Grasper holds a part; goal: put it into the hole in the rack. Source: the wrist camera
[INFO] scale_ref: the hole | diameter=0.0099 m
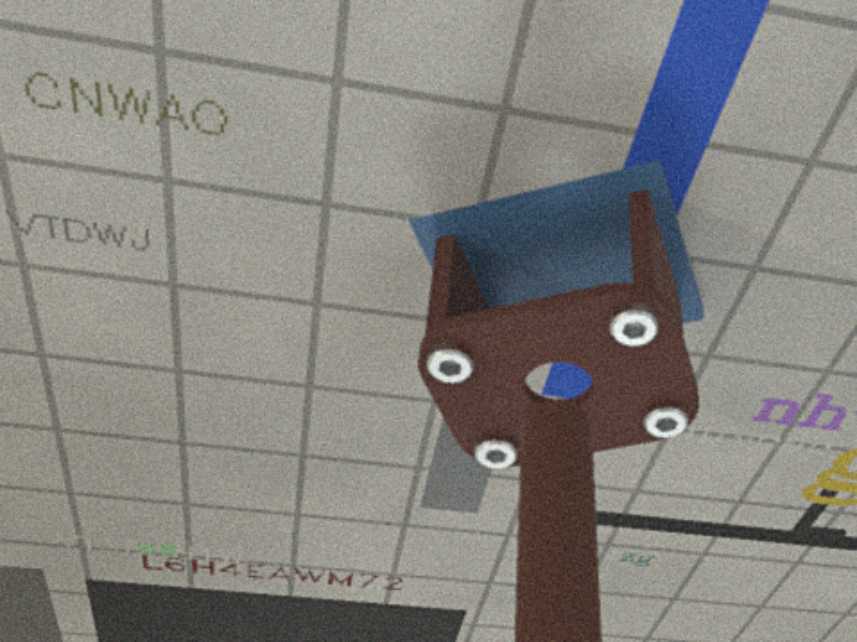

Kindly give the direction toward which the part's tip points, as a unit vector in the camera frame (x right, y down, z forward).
[-0.01, -0.63, 0.78]
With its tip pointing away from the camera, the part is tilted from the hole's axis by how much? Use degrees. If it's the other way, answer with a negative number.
11
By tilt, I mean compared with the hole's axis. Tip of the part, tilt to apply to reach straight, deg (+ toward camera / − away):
11°
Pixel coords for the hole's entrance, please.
[558, 386]
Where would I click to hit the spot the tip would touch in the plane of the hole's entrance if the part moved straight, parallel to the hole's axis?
[557, 349]
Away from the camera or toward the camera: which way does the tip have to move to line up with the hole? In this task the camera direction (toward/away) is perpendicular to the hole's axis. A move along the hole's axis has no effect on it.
Away
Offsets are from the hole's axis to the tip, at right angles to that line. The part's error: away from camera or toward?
Toward the camera.
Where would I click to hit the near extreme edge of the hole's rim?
[559, 362]
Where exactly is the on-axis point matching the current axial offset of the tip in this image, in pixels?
[558, 465]
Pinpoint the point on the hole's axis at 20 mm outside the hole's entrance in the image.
[557, 496]
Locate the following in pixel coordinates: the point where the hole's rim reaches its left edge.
[524, 386]
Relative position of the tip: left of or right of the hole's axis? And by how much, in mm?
0.2 mm left
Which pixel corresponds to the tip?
[556, 428]
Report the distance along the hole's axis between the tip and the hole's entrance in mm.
14.7 mm
